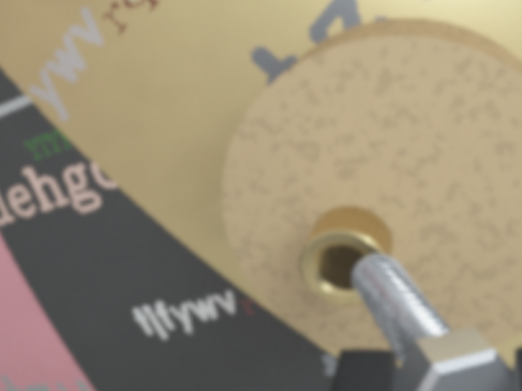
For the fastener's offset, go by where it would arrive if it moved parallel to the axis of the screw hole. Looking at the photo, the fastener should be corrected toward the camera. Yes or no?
No
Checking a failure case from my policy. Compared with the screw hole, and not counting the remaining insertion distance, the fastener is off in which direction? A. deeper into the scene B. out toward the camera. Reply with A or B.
B
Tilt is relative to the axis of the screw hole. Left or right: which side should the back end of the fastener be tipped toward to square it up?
Left
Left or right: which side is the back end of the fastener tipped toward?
Right
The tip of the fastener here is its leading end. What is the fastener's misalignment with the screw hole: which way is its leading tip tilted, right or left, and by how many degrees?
Left, 21 degrees
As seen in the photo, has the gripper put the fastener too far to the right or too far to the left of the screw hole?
It has put it too far to the right.
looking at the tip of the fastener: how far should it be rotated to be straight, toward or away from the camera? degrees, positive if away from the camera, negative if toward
-6°
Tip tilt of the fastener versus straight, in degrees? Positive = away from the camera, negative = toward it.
+6°
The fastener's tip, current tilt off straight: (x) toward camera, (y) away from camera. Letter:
y
